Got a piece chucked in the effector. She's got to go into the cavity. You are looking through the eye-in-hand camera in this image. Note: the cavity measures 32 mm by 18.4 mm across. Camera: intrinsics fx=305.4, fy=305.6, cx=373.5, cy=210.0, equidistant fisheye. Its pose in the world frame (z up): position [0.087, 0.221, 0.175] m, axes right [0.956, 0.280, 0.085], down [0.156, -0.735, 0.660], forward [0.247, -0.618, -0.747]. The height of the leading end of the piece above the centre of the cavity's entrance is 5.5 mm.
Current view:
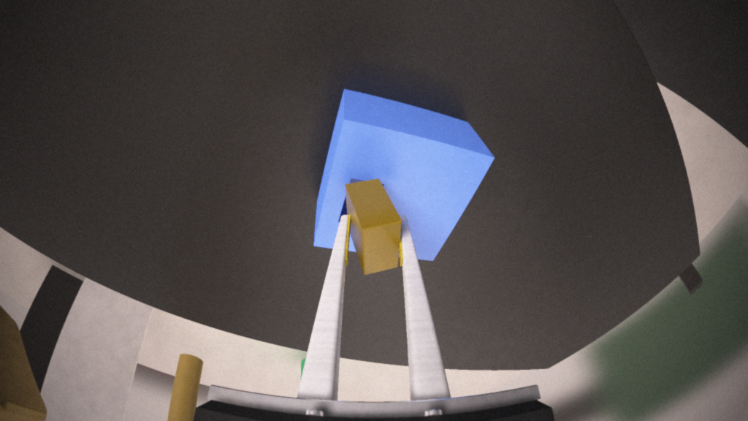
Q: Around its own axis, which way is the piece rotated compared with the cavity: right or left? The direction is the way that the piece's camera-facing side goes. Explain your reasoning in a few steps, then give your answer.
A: Across its leading end, its midline runs from (347, 207) to (377, 201)
Matched to the cavity, that would run from (347, 204) to (376, 205)
So it's rolled about 16° left
Final answer: left
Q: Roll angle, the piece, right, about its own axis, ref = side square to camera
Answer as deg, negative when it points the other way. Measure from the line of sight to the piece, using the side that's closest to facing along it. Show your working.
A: Across its leading end, its midline runs from (347, 207) to (377, 201)
Square to the camera, that would run from (348, 210) to (376, 198)
So it's rolled about 16° right
Final answer: 16
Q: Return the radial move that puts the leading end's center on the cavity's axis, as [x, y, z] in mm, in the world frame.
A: [0.0, -4.3, 0.0]
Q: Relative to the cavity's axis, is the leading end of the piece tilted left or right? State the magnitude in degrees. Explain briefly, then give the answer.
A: Leading end at (362, 204)
30 mm back along its center line: (379, 243)
If it were straight, that would be at (366, 246)
The difference has a component of 13.2 px right
At about 2.15 px/mm, that's 13.2 / 2.15 = 6.1 mm
Its tail end leans asin(6.1 / 30) = 12° that way, so its leading end points left
Final answer: 12 degrees left
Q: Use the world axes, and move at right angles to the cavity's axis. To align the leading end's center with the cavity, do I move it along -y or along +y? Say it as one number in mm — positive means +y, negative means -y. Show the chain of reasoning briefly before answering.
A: Move right ≈ -1.3 mm, along [0.95, 0.32, 0.00]
Move to the far side ≈ 4.1 mm, along [0.32, -0.95, 0.00]
y: -1.3 × 0.32 + 4.1 × -0.95 = -4.3 mm
Final answer: -4.3
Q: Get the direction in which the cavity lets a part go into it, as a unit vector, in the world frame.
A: [0.00, 0.00, -1.00]
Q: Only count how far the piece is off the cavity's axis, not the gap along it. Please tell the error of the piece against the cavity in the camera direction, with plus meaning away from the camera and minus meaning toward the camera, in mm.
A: -4.1 mm
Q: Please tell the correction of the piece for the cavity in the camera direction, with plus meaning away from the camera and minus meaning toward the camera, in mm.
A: +4.1 mm
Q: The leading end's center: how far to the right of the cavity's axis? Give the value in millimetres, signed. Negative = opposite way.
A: 1.3
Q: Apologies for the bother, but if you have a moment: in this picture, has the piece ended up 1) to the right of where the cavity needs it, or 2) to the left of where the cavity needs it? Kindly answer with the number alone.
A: 1
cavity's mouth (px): (360, 203)
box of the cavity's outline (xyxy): [338, 178, 384, 226]
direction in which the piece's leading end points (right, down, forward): [-0.29, -0.62, 0.73]
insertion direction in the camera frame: [-0.09, -0.66, 0.75]
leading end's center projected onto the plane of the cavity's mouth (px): (362, 198)
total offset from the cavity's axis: 4.3 mm
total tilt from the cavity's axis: 12 degrees
